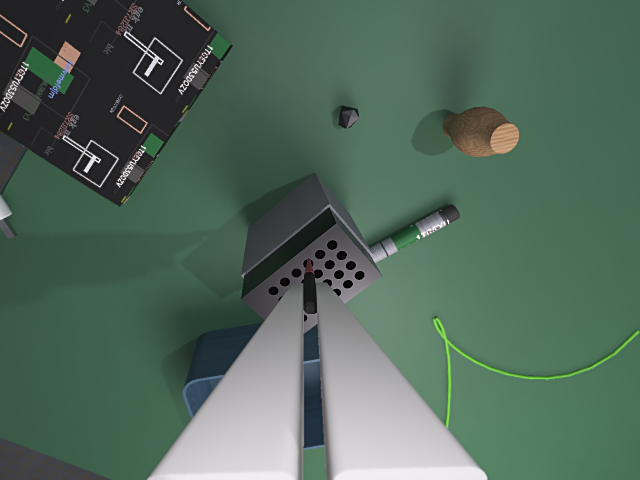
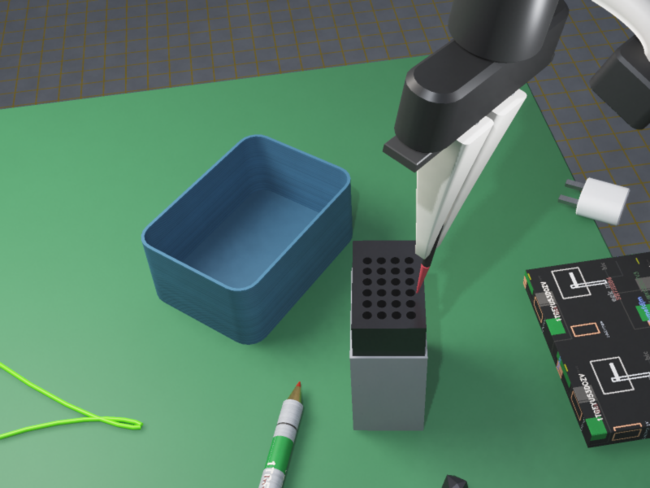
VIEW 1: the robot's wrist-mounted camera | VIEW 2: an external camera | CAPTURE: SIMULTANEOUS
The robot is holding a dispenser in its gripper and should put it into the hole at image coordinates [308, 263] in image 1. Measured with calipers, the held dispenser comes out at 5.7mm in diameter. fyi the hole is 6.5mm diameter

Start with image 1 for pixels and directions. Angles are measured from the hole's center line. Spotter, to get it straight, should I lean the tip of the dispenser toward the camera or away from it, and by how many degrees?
Toward the camera, 9°
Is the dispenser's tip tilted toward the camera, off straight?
No.
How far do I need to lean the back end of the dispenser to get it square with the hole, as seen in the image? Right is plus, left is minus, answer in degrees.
3°
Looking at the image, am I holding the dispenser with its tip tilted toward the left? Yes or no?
No
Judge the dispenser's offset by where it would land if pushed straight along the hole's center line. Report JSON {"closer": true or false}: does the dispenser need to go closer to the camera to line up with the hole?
{"closer": false}
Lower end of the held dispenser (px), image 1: (308, 258)
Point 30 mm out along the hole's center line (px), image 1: (313, 289)
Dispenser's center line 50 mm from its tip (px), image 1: (309, 292)
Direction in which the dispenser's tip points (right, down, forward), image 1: [-0.01, -0.26, 0.96]
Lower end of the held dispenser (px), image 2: (417, 292)
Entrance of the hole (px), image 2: (410, 292)
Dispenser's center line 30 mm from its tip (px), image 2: (426, 263)
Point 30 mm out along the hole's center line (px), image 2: (411, 262)
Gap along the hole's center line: 4.4 mm
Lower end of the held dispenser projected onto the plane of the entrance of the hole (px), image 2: (417, 296)
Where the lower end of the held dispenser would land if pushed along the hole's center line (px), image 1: (308, 255)
